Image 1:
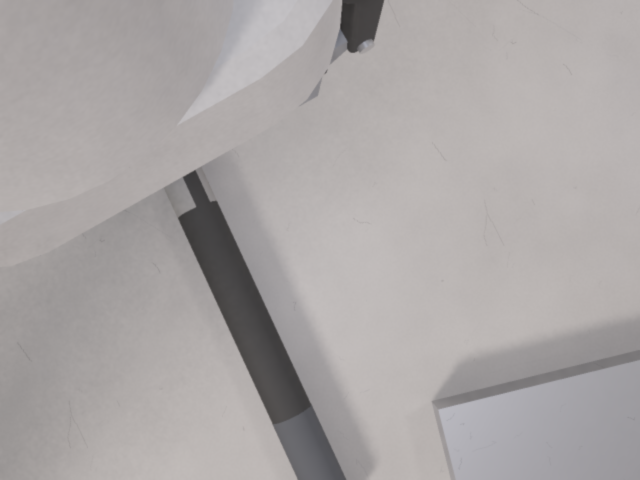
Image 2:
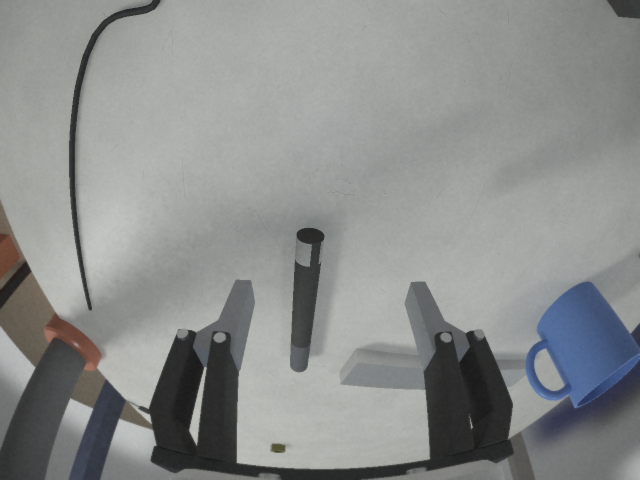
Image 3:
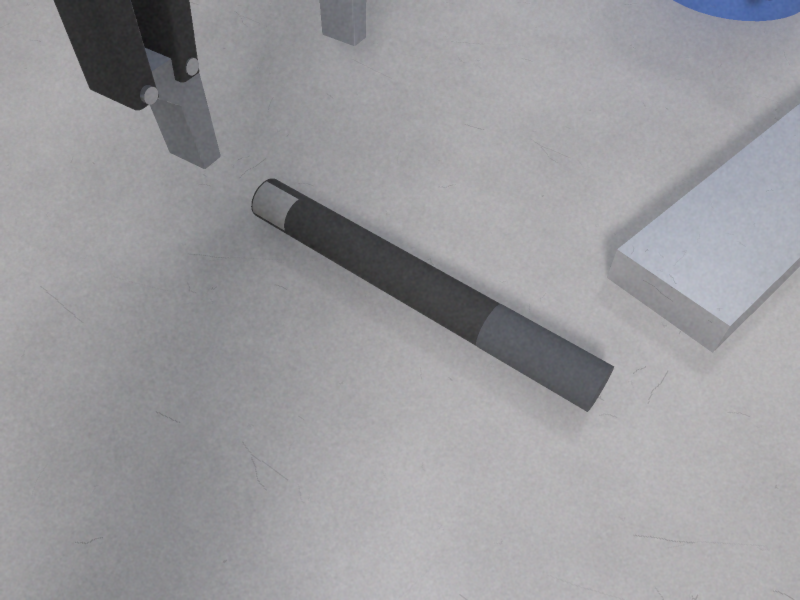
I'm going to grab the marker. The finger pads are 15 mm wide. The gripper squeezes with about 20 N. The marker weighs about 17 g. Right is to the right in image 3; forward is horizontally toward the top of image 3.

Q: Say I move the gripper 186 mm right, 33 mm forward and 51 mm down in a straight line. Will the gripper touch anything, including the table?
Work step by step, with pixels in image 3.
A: Path of the gripper's tip: (276, 89) to (737, 148)
Height above the table: 51 mm to 0 mm
After 173 mm, a finger hits the solid steel bar at (685, 194).
Answer: Yes
